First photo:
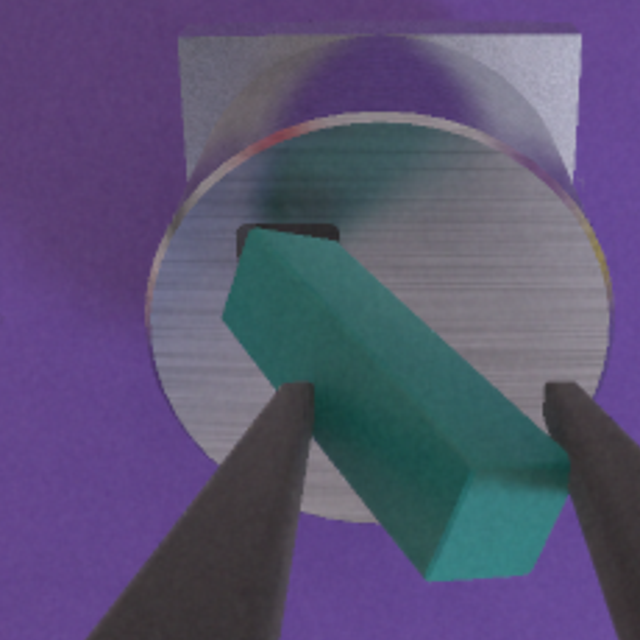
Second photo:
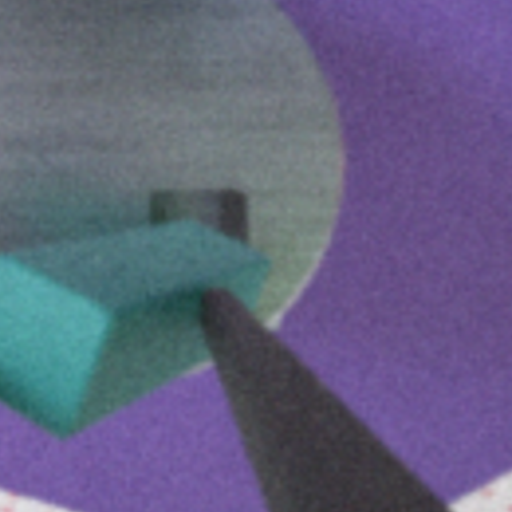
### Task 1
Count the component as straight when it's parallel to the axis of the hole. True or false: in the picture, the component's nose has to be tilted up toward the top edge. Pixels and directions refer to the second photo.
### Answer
True

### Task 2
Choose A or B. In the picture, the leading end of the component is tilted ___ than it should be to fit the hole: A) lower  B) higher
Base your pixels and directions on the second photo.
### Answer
A

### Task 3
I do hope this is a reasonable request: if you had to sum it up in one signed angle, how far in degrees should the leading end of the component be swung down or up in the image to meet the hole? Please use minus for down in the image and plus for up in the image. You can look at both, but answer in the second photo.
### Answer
+2°

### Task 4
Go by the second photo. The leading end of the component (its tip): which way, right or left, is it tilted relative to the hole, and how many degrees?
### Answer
Right, 28°

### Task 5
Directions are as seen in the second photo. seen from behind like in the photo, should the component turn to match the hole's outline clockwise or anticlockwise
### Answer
anticlockwise

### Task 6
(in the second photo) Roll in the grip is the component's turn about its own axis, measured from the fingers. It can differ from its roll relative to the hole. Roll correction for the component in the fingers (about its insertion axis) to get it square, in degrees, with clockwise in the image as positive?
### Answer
-22°

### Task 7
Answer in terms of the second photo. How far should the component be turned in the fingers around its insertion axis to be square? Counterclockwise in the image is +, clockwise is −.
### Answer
22°

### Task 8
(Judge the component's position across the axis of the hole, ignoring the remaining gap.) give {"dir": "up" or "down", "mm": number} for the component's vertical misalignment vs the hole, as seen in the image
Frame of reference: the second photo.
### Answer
{"dir": "down", "mm": 5.7}

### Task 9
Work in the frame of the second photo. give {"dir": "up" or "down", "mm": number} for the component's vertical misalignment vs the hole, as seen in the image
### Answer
{"dir": "down", "mm": 5.7}
